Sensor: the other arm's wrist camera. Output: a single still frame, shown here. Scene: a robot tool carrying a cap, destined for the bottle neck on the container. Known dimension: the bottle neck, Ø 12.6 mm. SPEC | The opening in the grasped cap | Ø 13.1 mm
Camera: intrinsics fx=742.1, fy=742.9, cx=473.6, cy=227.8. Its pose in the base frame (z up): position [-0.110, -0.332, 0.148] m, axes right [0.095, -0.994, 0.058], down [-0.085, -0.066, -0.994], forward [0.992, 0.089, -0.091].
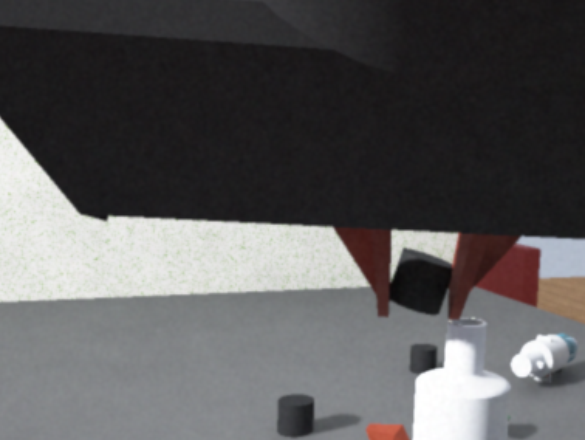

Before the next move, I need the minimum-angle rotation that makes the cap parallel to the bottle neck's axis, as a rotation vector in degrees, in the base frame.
[-16, -2, 0]
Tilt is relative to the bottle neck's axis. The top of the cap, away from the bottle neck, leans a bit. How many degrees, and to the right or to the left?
16.2° to the right
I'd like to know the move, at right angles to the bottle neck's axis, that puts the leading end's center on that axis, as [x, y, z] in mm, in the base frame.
[8.2, -16.6, 0.0]
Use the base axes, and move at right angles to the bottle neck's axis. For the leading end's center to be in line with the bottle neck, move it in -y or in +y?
-y
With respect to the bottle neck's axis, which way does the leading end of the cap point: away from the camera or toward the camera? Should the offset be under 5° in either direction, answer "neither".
neither
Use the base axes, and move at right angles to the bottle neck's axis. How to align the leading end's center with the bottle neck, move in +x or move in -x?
+x
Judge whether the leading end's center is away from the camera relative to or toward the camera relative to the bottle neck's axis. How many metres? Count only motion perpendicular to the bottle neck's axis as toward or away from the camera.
Unclear from this view: somewhere between 0.011 m toward and 0.001 m toward. I'd look again from closer, or from another side.
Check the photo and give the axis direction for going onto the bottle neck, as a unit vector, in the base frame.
[0.00, 0.00, -1.00]
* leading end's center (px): (412, 304)
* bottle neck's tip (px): (467, 321)
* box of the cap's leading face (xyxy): [386, 294, 439, 315]
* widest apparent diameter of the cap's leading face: 56 px
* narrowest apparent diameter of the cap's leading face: 11 px
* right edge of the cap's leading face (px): (439, 313)
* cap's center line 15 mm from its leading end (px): (428, 259)
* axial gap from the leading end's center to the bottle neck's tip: 0.006 m
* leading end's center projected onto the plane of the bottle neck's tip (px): (411, 323)
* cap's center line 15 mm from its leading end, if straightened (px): (415, 257)
